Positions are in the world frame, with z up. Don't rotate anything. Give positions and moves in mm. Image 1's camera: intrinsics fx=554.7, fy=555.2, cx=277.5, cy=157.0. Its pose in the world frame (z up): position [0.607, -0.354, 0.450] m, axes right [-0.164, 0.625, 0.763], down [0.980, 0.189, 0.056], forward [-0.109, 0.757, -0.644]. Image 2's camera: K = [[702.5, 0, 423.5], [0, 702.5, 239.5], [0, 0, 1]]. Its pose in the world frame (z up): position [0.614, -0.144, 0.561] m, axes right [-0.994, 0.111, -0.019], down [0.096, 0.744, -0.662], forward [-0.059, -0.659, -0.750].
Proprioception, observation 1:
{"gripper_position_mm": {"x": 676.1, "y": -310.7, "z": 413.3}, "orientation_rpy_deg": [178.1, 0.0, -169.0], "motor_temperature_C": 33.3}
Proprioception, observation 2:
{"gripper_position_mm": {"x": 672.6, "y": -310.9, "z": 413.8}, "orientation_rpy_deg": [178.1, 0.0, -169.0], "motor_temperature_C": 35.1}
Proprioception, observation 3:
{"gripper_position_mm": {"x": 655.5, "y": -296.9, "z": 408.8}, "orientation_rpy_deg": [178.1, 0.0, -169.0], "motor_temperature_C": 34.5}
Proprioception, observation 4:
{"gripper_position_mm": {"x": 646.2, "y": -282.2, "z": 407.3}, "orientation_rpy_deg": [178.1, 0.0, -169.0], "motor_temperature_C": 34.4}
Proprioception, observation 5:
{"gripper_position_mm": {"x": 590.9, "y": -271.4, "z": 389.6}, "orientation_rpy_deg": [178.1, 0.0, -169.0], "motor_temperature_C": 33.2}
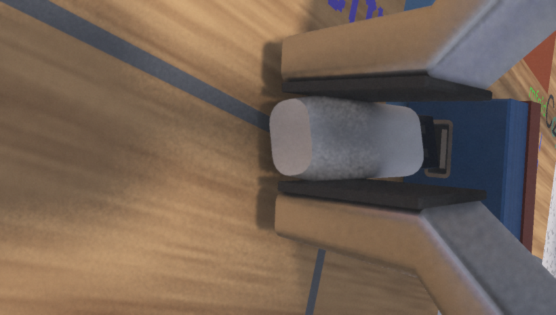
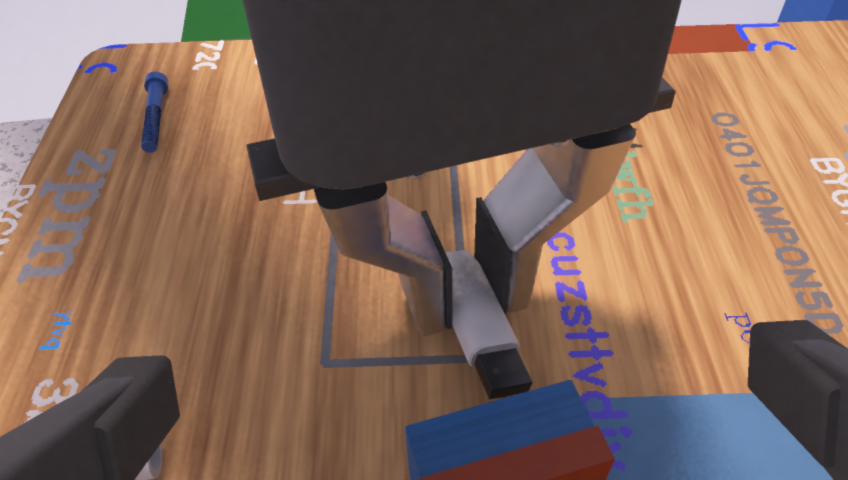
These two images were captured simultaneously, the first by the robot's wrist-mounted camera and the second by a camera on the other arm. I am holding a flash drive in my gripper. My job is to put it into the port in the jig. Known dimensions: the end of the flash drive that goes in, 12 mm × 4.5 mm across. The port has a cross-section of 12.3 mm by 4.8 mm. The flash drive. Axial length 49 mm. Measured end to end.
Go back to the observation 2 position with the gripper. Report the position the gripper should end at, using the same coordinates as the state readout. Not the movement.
{"x": 672.6, "y": -310.9, "z": 413.8}

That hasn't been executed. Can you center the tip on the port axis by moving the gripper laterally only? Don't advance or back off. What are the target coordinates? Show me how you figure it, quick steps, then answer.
Now at {"x": 590.9, "y": -271.4, "z": 389.6}
Move by {"x": 1.1, "y": 0.2, "z": -1.0}
x: 590.9 + 1.1 = 592.0
y: -271.4 + 0.2 = -271.2
z: 389.6 - 1.0 = 388.6
So: {"x": 592.0, "y": -271.2, "z": 388.6}
